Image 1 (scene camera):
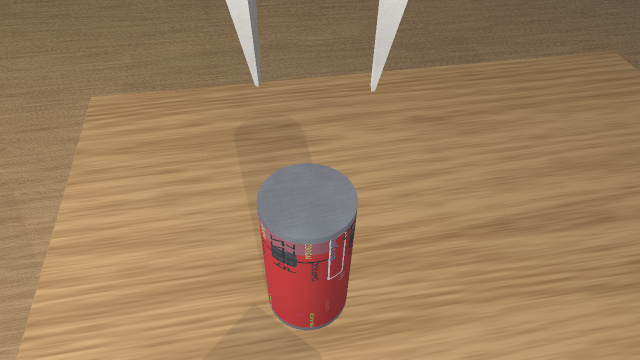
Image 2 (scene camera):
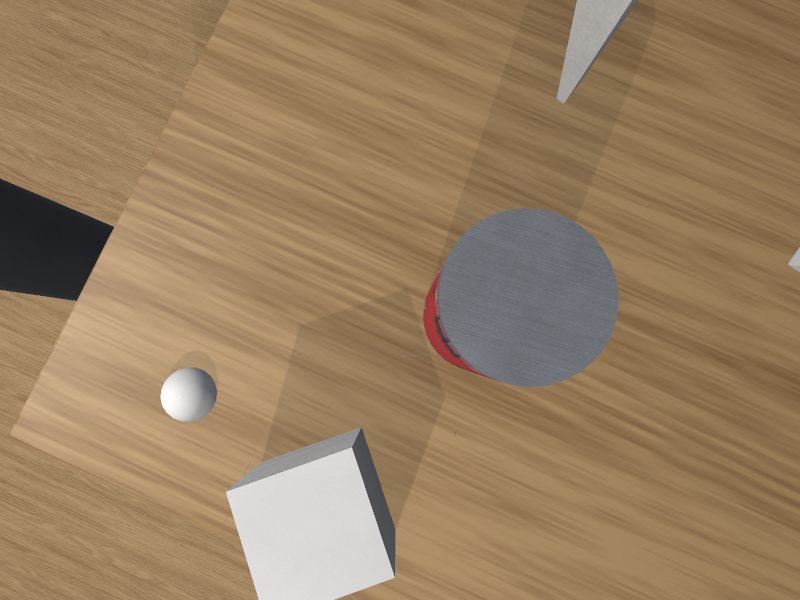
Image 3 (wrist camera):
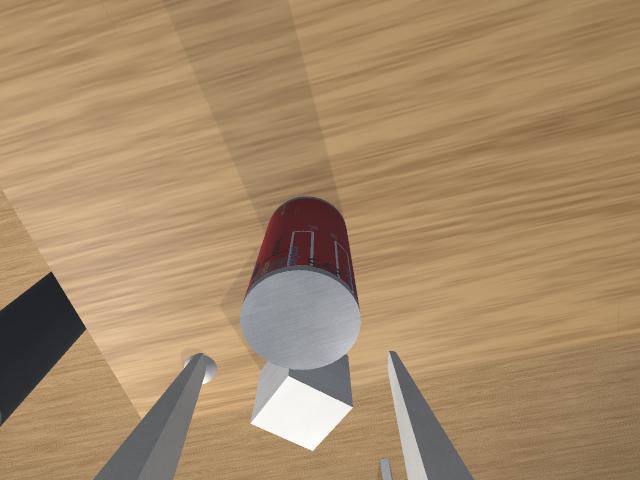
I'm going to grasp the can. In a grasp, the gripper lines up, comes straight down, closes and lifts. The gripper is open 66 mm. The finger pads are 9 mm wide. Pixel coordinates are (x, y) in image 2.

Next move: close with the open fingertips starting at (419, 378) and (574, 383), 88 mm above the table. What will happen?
It slips out as the fingers close.
